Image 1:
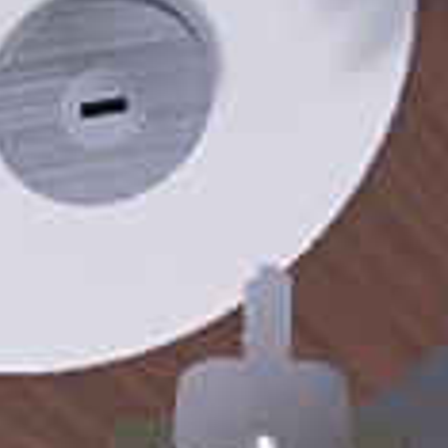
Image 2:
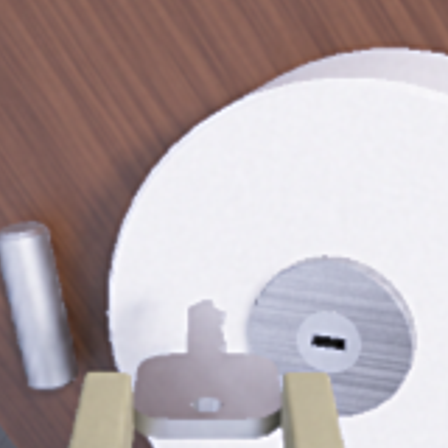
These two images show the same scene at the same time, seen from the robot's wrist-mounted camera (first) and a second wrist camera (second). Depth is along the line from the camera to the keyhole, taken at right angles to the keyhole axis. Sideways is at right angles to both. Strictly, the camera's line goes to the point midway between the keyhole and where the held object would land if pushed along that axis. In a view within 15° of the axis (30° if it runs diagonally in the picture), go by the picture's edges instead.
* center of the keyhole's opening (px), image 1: [103, 107]
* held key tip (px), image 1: [266, 269]
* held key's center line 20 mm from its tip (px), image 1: [263, 362]
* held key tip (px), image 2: [207, 306]
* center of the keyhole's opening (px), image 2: [328, 342]
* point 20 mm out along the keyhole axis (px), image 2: [298, 387]
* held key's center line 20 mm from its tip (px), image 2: [207, 358]
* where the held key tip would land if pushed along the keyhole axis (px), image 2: [252, 260]
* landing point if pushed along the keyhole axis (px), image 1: [210, 179]
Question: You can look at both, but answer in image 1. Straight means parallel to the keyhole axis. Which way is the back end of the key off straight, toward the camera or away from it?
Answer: Toward the camera, by 10°.
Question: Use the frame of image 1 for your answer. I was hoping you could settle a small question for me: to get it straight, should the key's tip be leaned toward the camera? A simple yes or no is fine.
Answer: Yes
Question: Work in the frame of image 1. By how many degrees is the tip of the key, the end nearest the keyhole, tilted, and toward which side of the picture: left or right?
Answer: 18° to the right
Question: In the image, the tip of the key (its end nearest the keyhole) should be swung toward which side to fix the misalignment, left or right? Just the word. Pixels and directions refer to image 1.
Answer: left
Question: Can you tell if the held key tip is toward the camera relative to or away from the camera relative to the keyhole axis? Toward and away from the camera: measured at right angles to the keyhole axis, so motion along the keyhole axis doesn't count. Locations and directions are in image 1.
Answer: away
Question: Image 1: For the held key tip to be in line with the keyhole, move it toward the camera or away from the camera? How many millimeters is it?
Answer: 19.2 mm toward
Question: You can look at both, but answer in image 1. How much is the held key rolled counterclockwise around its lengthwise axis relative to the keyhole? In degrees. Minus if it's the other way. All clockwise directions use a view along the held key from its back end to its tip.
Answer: 0
